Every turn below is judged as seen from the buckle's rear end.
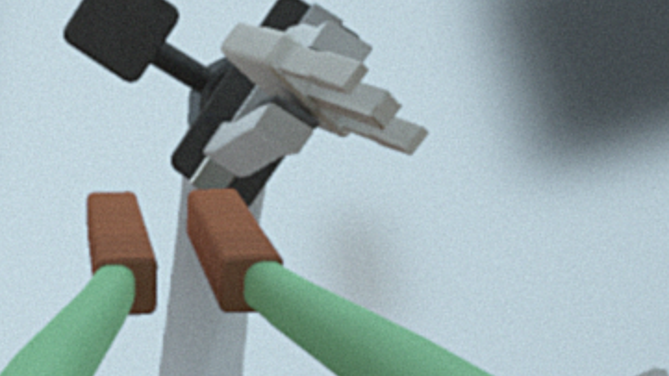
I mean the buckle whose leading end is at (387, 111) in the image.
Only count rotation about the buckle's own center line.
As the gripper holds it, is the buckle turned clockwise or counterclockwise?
Counterclockwise
